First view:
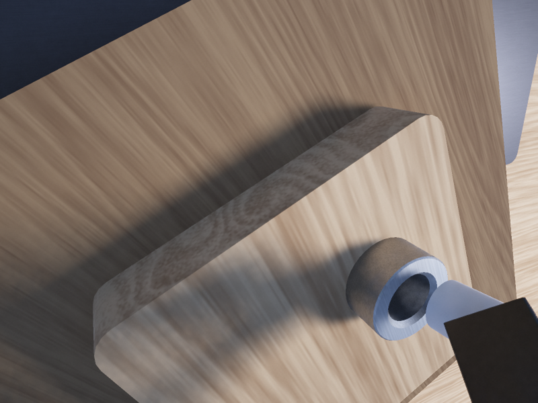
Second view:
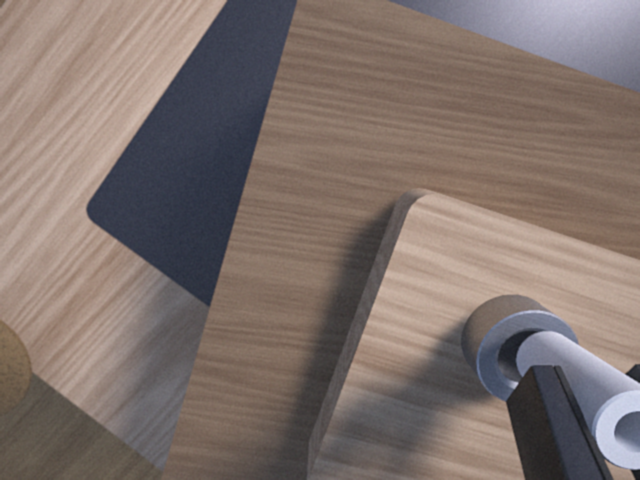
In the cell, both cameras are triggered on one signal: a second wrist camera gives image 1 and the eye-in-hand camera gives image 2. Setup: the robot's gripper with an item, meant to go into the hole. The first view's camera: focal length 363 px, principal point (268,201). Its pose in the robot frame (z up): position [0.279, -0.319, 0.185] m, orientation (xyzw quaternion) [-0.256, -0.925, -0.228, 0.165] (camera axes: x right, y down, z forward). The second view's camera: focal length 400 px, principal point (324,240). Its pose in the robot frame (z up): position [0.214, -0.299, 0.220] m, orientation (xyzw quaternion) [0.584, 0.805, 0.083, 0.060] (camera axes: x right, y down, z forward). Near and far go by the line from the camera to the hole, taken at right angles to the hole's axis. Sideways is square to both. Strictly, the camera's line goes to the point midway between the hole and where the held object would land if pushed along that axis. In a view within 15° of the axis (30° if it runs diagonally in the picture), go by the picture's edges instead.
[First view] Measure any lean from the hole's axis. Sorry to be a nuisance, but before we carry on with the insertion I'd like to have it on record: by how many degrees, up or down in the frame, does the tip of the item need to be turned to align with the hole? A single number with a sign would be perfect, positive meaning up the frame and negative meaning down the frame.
+6°
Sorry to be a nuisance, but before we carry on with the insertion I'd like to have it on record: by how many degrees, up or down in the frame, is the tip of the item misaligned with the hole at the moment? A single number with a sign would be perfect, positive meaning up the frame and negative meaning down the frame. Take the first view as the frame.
-6°
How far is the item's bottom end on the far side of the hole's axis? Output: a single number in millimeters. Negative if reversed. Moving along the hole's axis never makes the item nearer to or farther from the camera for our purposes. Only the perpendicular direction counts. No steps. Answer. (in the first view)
0
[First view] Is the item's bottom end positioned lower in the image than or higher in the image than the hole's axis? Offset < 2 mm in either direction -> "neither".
higher
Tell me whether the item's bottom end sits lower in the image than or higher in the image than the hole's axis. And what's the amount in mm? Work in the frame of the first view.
4 mm higher
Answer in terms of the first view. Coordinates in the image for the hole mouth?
(413,300)
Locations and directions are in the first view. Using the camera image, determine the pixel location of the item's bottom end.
(444,304)
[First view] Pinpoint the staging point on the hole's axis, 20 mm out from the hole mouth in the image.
(484,354)
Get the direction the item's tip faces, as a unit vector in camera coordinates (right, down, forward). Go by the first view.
[-0.45, -0.23, 0.86]
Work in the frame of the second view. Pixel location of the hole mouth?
(528,359)
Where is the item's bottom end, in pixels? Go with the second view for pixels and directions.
(546,359)
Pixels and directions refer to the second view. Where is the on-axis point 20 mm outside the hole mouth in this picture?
(580,410)
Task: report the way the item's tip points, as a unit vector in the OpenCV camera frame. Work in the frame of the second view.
[0.05, -0.10, 0.99]
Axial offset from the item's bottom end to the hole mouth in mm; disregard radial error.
7 mm
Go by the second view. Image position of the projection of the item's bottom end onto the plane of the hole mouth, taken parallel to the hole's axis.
(530,345)
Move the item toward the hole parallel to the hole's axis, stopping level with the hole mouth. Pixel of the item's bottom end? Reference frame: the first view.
(422,289)
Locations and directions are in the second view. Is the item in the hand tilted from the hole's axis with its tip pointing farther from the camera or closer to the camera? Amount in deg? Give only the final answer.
6 degrees farther
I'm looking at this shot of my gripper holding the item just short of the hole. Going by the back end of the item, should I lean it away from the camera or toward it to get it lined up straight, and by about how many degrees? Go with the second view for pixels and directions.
Away from the camera, 6°
